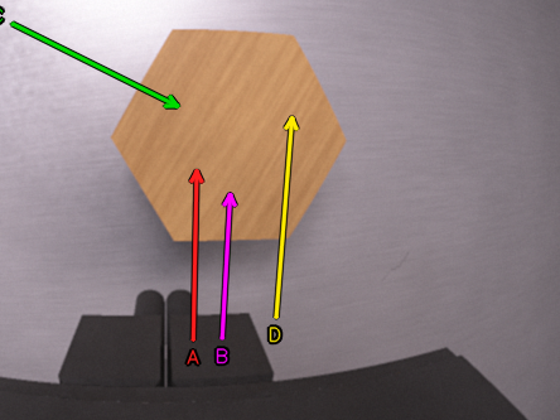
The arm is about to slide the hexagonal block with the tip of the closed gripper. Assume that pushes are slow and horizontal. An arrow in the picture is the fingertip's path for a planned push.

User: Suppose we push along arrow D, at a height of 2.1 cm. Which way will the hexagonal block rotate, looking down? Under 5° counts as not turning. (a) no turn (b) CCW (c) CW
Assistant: b

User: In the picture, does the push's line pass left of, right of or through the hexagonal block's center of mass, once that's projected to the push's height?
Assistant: Right of it

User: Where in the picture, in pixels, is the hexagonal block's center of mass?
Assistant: [226, 134]

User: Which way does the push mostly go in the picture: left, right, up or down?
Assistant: up

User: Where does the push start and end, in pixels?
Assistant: From [276, 317] to [292, 118]
